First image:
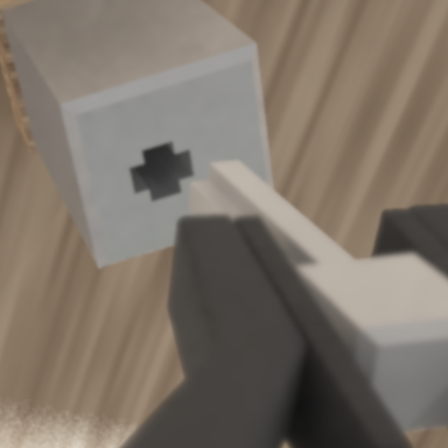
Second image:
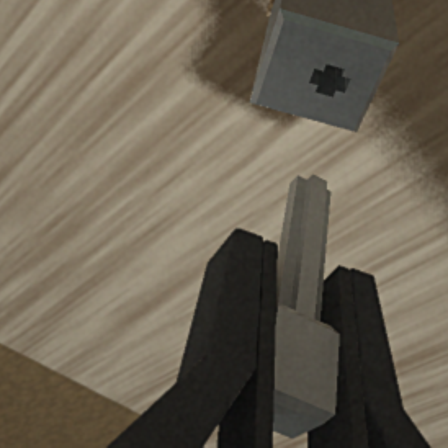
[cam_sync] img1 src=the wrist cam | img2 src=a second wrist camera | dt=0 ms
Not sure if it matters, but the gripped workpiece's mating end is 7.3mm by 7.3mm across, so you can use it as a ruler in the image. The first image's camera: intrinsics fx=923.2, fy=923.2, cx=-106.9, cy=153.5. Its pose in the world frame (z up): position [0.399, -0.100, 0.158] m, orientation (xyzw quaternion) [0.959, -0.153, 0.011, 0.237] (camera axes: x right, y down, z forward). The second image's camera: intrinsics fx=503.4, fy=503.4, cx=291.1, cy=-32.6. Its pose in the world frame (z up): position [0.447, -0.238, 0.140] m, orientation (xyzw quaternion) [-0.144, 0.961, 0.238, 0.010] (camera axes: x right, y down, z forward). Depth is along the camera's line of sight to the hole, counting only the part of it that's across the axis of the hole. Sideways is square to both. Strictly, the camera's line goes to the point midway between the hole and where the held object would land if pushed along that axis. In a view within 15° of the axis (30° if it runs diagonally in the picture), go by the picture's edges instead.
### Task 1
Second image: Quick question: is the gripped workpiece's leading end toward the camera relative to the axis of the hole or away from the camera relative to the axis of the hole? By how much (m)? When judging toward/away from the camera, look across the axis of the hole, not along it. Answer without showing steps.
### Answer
Away, 0.0085 m
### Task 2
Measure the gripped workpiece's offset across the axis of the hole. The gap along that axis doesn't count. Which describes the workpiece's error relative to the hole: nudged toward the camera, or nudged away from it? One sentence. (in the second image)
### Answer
It's nudged away from the camera.
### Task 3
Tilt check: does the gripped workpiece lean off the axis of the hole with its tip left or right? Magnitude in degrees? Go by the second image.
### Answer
Right, 3°
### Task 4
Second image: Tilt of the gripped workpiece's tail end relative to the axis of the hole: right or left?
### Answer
Left
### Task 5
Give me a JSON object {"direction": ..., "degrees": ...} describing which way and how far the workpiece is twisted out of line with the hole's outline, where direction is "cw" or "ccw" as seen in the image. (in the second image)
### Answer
{"direction": "cw", "degrees": 14}
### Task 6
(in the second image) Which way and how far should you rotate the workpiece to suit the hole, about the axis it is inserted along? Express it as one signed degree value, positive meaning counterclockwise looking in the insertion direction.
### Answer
+14°
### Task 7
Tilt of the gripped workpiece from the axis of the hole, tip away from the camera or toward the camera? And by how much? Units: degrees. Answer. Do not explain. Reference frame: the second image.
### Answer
Toward, 3°
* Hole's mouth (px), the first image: (161, 171)
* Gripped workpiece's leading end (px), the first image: (220, 191)
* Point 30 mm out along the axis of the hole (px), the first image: (262, 305)
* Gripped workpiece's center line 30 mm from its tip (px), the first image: (383, 347)
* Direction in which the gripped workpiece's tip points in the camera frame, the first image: [-0.11, -0.38, 0.92]
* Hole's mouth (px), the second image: (329, 80)
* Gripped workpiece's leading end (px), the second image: (310, 186)
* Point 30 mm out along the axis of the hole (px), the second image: (325, 199)
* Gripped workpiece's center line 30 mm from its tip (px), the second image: (286, 374)
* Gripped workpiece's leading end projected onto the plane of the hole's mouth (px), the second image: (315, 109)
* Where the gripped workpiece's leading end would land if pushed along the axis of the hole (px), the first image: (155, 113)
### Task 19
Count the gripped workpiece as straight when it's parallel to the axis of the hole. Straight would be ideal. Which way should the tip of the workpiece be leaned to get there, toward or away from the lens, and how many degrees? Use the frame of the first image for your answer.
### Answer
Toward the lens, 3°
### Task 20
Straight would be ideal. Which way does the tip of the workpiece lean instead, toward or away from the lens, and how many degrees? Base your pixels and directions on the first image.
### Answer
Away from the lens, 3°
